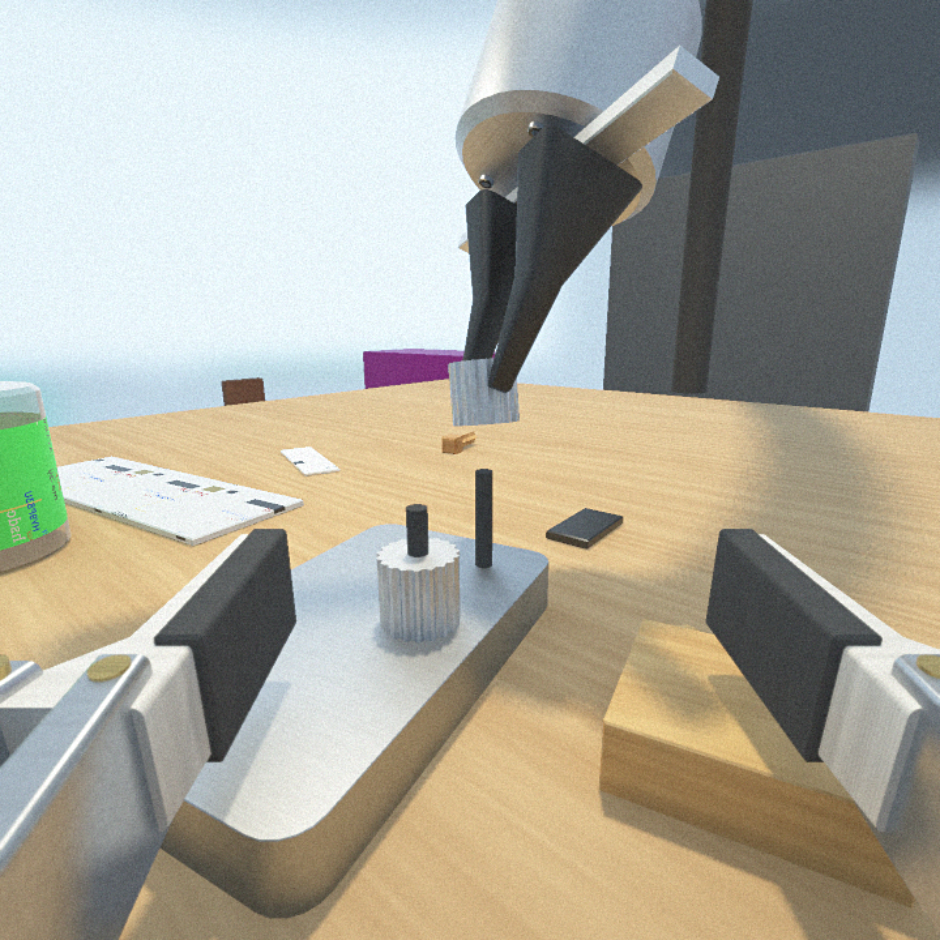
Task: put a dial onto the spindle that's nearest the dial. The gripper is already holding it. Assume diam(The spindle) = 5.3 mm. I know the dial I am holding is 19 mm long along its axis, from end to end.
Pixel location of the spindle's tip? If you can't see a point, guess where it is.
(484, 471)
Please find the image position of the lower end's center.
(486, 423)
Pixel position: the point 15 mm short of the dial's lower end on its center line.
(482, 373)
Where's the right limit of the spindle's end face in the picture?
(492, 471)
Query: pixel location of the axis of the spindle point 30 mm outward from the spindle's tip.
(484, 369)
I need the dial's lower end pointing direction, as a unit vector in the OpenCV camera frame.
[0.08, 0.99, 0.12]
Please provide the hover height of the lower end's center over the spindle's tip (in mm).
13.1 mm
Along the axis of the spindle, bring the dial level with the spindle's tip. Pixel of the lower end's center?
(486, 464)
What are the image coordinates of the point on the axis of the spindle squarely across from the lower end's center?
(484, 427)
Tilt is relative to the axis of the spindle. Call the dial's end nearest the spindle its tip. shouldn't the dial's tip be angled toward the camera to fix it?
no
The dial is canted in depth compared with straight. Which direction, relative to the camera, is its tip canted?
Toward the camera
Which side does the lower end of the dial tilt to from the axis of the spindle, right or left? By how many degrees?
right, 4°
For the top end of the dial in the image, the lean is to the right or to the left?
left
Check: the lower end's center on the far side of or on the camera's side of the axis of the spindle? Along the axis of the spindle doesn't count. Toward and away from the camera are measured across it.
far side
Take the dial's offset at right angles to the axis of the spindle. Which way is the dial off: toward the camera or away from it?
Away from the camera, 7.2 mm.
